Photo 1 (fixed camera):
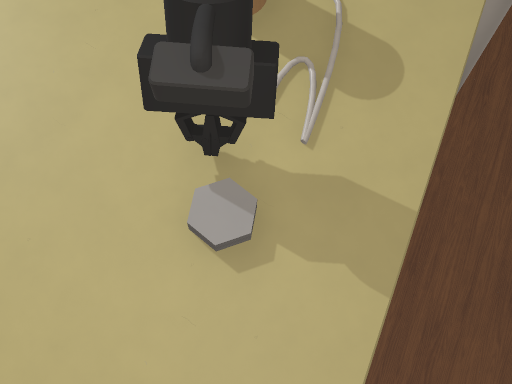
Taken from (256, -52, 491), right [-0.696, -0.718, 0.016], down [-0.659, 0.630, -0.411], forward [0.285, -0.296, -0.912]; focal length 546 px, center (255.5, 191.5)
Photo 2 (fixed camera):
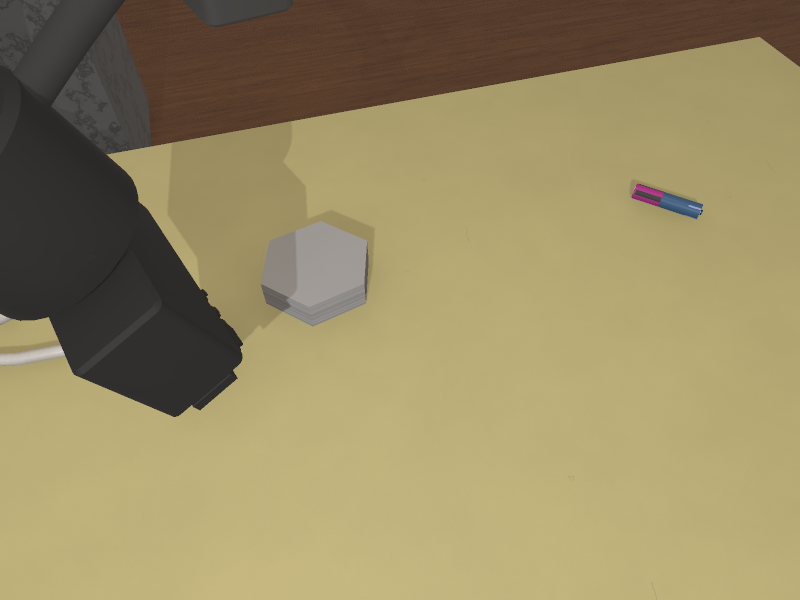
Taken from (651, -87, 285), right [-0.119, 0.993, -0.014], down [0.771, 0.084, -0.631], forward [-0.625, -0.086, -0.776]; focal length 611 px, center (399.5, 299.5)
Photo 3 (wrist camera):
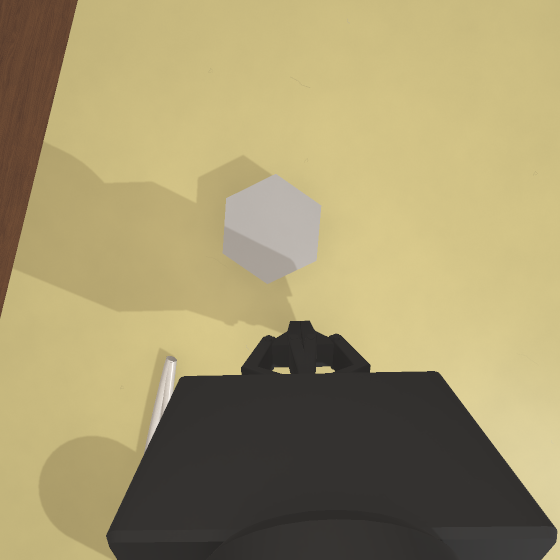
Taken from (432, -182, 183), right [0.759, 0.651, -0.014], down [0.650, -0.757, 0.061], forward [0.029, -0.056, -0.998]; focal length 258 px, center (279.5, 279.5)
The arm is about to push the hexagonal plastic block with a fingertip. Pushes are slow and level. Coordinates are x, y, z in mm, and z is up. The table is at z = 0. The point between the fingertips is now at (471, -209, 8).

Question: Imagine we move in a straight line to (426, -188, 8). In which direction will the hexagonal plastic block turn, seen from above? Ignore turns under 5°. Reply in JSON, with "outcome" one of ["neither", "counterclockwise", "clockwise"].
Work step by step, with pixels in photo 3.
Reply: The push goes from (299, 331) to (271, 265).
In photo 3, it goes mostly up.
The center of mass is at (272, 231).
The push's line passes left of the center of mass.
Pushing up, left of the center of mass, turns it clockwise.
Answer: {"outcome": "clockwise"}

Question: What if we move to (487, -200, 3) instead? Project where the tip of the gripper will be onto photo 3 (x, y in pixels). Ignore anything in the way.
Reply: (326, 334)
